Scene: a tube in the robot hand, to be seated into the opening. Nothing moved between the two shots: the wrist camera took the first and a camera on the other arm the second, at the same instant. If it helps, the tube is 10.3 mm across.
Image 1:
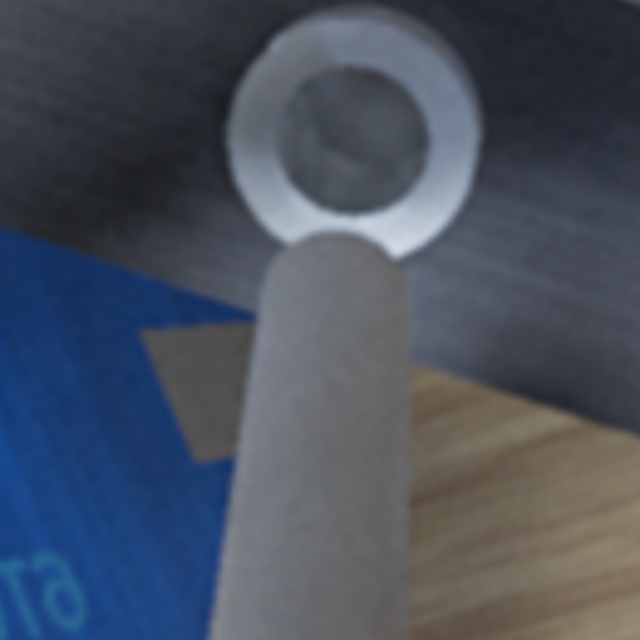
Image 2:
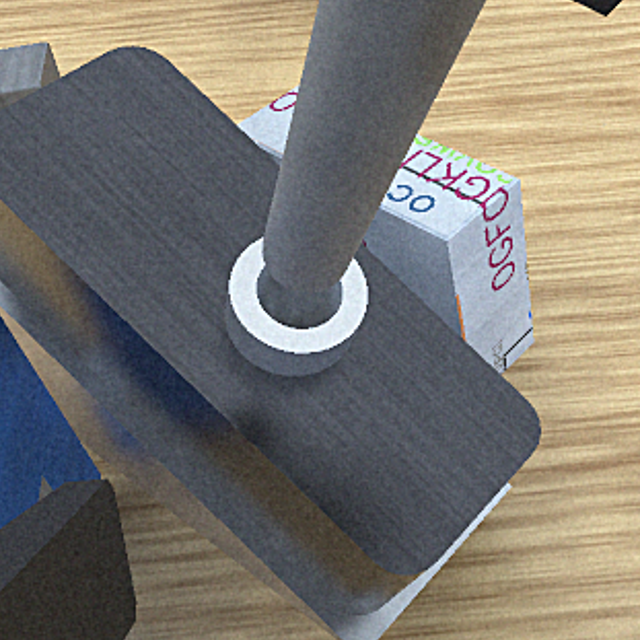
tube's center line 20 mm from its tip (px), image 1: [327, 417]
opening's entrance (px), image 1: [352, 142]
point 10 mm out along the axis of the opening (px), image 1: [341, 163]
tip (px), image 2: [306, 250]
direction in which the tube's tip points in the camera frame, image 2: [-0.33, 0.27, 0.90]
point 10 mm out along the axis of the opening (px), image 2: [310, 257]
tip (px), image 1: [337, 297]
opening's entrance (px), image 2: [300, 290]
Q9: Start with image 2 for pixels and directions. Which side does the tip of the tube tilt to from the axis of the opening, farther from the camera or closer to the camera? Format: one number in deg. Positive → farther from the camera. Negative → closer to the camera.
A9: 9.9
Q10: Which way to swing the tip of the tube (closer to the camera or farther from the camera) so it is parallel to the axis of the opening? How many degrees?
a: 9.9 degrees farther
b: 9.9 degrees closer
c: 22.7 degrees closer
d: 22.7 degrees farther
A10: b
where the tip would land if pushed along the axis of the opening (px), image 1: [364, 231]
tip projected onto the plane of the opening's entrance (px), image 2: [281, 332]
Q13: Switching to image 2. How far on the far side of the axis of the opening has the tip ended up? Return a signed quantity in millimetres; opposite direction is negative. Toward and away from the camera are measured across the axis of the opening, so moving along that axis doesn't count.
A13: -7.1
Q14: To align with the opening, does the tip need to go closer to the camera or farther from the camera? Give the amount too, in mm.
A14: 7.1 mm farther
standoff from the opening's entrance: 24.2 mm
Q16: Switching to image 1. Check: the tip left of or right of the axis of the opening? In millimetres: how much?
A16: 0.7 mm right
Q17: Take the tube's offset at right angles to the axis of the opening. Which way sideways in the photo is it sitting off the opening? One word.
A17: right
